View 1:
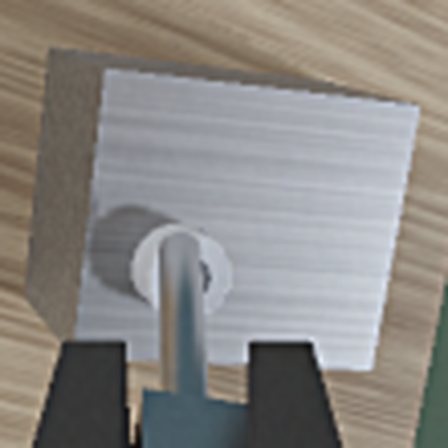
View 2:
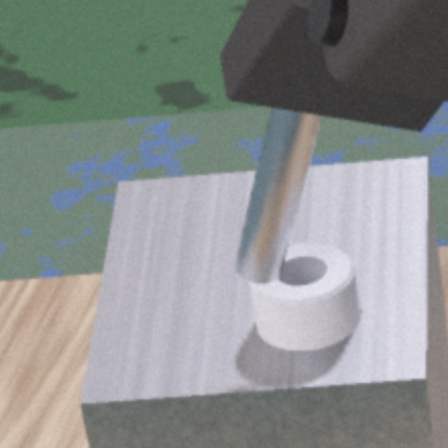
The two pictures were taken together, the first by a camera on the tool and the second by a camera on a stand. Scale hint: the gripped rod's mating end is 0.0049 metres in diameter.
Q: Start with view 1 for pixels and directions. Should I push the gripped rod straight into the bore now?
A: No. Swing the gripped rod's back end 17° to the right and 15° toward the top of the picture, pivoting on its leading end. Shift the gripped rod 2 mm to the right and 4 mm toward the bottom of the picture. Then guide it straight in.
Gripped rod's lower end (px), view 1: x=180, y=250
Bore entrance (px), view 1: x=190, y=278
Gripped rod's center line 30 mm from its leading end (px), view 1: x=184, y=398
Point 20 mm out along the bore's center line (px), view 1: x=249, y=324
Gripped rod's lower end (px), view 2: x=258, y=265
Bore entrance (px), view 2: x=301, y=271
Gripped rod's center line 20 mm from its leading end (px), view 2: x=292, y=128
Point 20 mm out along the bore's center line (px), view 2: x=276, y=101
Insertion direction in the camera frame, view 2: [0.12, 0.83, 0.54]
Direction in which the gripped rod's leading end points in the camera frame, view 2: [-0.18, 0.66, 0.73]
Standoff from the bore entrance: 3 mm
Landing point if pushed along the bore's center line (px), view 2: x=262, y=289
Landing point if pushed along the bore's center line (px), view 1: x=172, y=245

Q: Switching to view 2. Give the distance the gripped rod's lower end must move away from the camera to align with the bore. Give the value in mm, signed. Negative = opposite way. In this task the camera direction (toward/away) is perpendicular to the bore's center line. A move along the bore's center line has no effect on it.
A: 2

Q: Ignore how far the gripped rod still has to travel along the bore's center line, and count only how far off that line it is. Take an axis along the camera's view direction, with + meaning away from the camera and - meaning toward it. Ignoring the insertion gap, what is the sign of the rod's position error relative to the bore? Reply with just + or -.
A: -

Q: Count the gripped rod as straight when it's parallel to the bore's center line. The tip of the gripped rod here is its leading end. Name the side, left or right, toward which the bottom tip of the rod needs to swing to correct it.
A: right

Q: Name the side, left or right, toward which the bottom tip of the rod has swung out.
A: left
